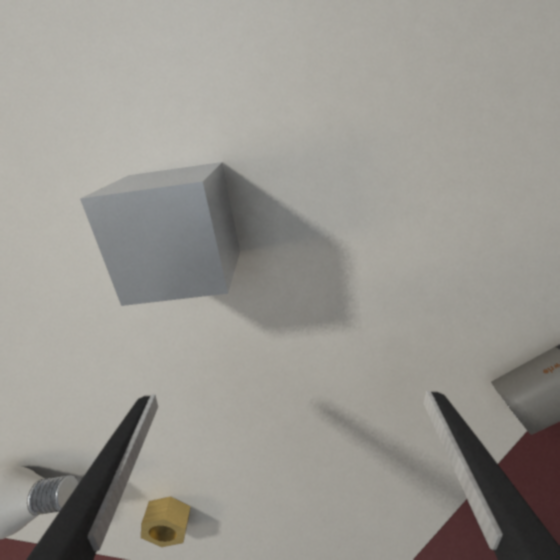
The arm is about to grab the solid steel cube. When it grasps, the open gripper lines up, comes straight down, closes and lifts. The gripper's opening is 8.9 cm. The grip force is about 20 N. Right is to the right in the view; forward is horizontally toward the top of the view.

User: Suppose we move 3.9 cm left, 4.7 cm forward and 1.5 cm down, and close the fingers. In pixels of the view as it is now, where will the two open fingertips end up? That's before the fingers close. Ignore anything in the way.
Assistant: (25, 254) and (308, 247)

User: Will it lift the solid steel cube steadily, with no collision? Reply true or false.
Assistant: true

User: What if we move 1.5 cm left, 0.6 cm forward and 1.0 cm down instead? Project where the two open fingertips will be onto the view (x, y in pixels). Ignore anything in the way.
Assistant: (122, 367) and (375, 364)
